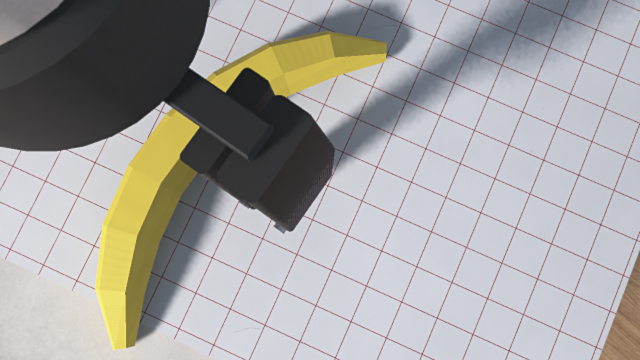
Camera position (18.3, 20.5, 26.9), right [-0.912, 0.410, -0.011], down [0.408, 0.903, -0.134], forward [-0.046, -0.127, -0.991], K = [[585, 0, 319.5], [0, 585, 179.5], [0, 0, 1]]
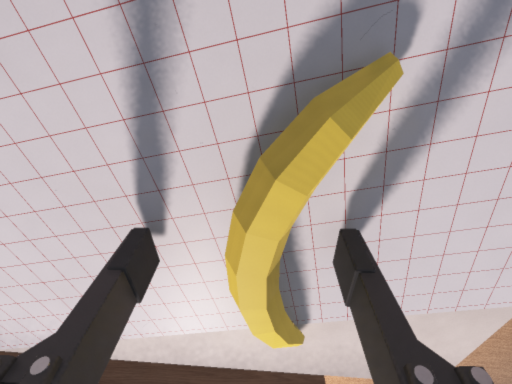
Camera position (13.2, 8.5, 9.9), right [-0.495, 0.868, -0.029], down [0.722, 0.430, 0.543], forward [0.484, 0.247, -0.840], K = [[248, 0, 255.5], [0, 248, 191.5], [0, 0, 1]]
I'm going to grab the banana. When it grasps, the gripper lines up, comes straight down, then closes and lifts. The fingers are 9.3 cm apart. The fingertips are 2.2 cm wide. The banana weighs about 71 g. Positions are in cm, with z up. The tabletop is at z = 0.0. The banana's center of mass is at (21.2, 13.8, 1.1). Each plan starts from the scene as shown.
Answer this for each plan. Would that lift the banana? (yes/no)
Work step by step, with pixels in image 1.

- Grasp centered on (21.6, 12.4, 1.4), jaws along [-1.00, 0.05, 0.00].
Open fingertips: (86, 159) and (282, 85)
Their height above the table: 1.4 cm
Way in: a finger hits the banana at (280, 75).
Answer: no

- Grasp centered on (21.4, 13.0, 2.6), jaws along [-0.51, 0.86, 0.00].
Open fingertips: (102, 66) and (277, 189)
Their height above the table: 2.6 cm
Way in: clear.
Between the pads: nothing. They close 0.2 cm short of it.
Answer: no
